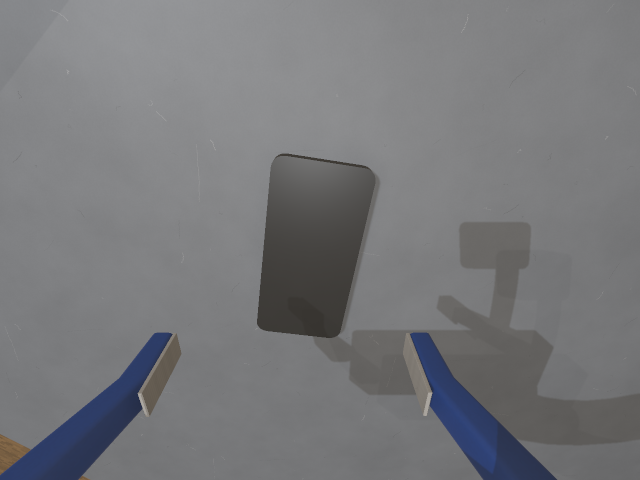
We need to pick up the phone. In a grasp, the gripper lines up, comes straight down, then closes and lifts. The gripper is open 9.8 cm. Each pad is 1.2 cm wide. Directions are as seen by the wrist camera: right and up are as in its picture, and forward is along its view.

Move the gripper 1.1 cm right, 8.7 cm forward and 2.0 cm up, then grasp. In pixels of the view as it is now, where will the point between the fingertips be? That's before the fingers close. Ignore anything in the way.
(318, 275)

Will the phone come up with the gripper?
No

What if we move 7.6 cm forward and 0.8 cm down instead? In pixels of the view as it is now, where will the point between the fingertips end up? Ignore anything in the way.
(302, 318)

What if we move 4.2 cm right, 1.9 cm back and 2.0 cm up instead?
(400, 307)

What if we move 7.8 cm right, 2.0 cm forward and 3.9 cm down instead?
(451, 408)

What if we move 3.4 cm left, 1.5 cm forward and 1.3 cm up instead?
(225, 305)
